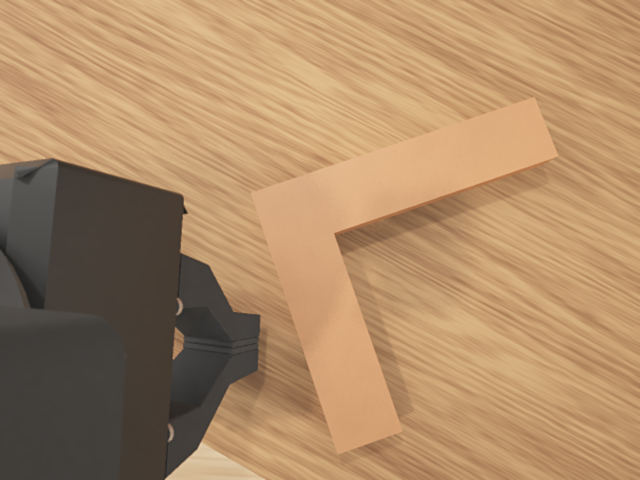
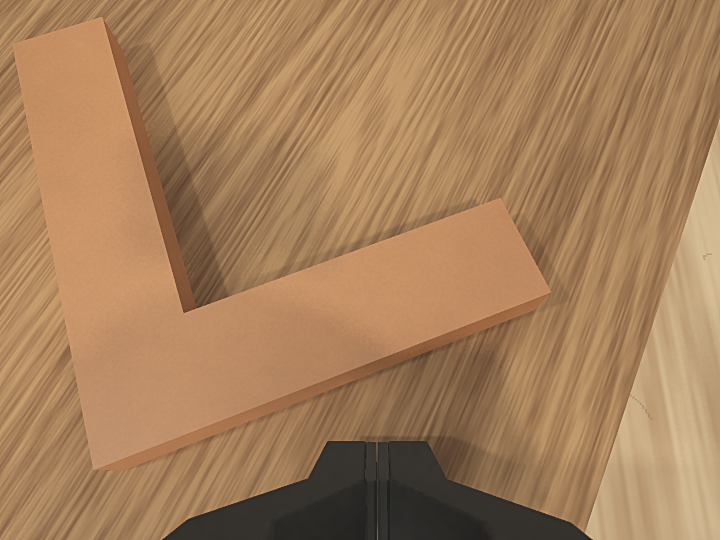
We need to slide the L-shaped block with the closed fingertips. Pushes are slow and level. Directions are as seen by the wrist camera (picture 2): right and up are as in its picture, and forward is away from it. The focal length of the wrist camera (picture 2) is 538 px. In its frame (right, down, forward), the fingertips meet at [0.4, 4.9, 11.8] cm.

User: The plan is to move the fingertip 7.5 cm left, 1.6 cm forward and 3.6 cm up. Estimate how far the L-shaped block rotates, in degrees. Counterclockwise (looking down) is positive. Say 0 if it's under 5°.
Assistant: -24
